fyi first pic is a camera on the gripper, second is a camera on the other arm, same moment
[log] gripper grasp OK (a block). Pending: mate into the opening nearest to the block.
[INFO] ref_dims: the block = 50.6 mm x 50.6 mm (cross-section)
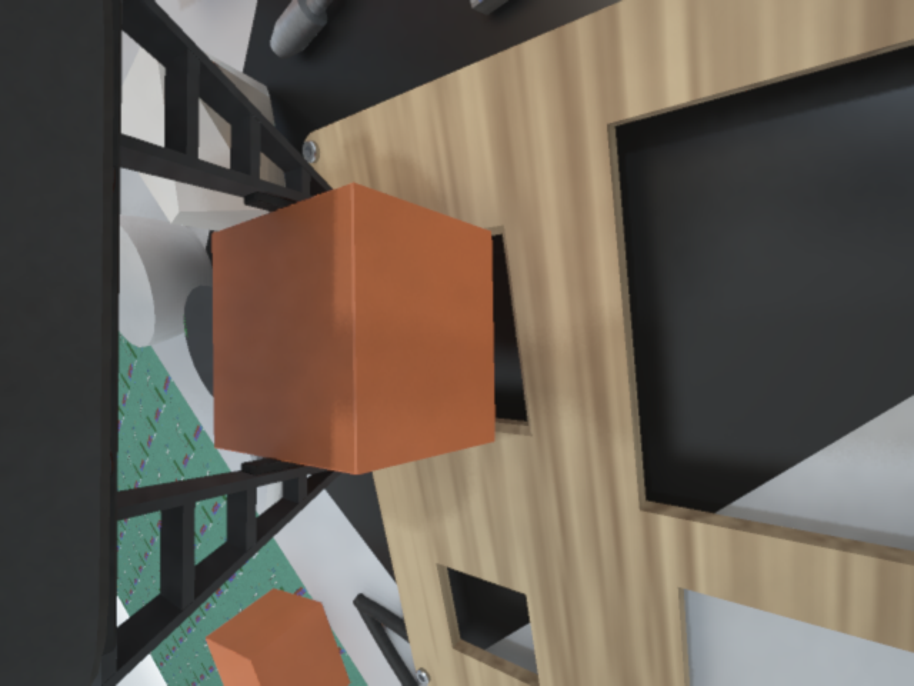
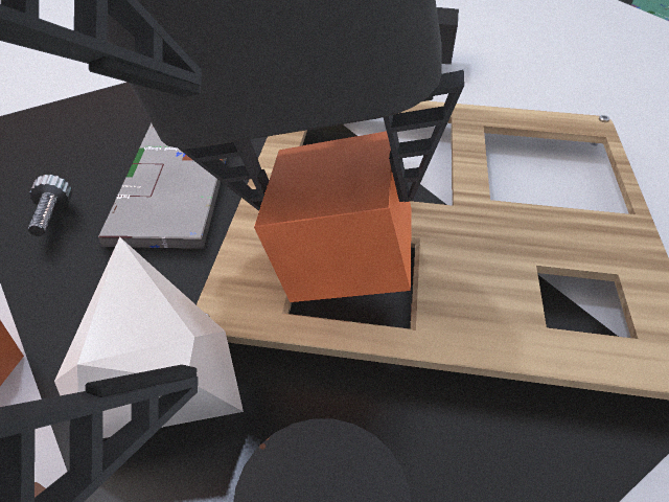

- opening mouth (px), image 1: [436, 337]
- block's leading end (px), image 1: [417, 340]
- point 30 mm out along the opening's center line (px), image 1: [359, 367]
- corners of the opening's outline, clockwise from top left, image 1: [358, 256], [498, 234], [525, 428], [390, 412]
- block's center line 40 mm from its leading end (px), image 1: [285, 335]
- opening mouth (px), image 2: [355, 273]
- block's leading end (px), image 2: [353, 253]
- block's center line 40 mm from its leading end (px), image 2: [329, 181]
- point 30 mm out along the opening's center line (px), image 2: [358, 223]
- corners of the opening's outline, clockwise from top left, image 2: [309, 228], [416, 240], [411, 326], [287, 310]
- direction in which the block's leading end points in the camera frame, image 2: [0.26, 0.71, 0.65]
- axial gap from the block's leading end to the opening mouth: 10.2 mm
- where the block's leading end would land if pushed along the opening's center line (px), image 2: [352, 269]
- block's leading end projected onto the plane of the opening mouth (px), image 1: [440, 331]
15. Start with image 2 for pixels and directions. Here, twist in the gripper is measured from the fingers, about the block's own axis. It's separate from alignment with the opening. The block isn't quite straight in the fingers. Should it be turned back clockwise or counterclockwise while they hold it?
It should be turned back clockwise, 2 degrees.
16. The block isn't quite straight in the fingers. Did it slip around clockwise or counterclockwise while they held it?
It slipped around counterclockwise, 2 degrees.
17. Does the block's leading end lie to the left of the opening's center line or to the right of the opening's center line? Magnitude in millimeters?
left, 1.4 mm
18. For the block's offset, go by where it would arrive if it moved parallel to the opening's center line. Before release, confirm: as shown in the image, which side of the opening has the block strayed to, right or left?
Left
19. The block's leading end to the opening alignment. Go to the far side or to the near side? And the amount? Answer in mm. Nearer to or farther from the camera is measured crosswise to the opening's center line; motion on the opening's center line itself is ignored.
near side, 2.1 mm
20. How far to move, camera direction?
2.1 mm toward the camera.
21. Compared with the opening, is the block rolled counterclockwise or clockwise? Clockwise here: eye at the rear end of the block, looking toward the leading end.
counterclockwise
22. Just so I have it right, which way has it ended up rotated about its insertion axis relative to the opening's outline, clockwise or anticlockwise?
Anticlockwise
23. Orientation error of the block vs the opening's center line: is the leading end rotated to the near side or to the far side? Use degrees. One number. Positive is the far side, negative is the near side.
-1
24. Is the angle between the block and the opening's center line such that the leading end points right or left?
right
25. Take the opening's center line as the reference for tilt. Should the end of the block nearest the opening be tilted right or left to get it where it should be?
left
